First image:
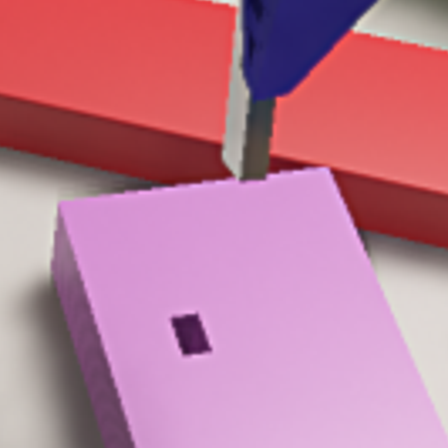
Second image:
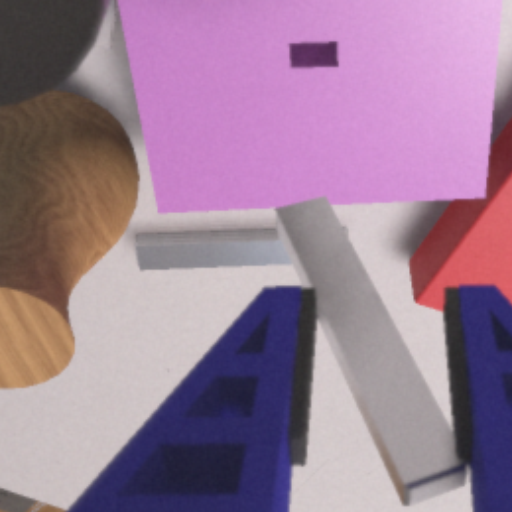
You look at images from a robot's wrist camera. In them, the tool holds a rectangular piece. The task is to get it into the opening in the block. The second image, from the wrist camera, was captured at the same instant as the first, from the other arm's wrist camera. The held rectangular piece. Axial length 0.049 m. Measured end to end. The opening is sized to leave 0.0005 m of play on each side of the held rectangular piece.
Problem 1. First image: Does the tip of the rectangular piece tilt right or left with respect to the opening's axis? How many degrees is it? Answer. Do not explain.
right, 7°
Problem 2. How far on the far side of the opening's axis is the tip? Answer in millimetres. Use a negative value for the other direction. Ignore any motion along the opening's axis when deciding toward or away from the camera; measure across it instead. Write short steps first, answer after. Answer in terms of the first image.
The first image: tip at (244, 171), opening at (190, 334)
The second image: tip at (300, 210), opening at (313, 55)
Let g be the gap along the axis, d the offset away from the first image's camera, and s the offset to the right in the first image
s ≈ 2.0 mm
In the first image it looks 25.5 mm out along the axis: 0.64 g + 0.77 d = 25.5
In the second image it looks -2.8 mm across the axis (right is positive): 0.9 d - 0.43 s = -2.8
Solving: g = 42.4 mm, d = -2.2 mm
So: -2.2
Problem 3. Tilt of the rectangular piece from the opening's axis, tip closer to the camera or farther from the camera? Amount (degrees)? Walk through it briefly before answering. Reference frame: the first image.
Tip at (244, 171)
10 mm back along its center line: (250, 110)
If it were straight, that would be at (256, 122)
The difference has a component of 13.3 px farther from the camera
At about 4.8 px/mm, that's 13.3 / 4.8 = 2.8 mm
Its tail end leans asin(2.8 / 10) = 16° that way, so its tip points closer to the camera
So: closer, 16°
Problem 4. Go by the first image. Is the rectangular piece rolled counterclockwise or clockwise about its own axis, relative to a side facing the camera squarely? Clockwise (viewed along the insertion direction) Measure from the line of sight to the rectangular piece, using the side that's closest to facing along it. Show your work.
Across its tip, its midline runs from (233, 172) to (254, 170)
Square to the camera, that would run from (233, 170) to (254, 172)
So it's rolled about 22° counterclockwise
So: counterclockwise
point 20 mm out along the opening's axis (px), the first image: (209, 258)
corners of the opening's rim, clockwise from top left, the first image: (168, 317), (198, 312), (212, 352), (182, 356)
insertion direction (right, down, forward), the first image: [-0.03, 0.54, 0.84]
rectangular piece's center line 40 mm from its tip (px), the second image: (404, 421)
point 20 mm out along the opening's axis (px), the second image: (315, 117)
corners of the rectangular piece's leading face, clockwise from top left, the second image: (277, 208), (321, 197), (321, 213), (279, 224)
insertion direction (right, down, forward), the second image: [-0.09, -0.61, 0.79]
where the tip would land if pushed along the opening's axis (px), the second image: (298, 59)
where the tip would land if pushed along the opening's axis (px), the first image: (200, 346)
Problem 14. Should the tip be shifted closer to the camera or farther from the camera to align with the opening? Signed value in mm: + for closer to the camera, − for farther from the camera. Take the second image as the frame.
+1.0
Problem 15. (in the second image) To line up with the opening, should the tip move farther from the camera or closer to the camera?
closer
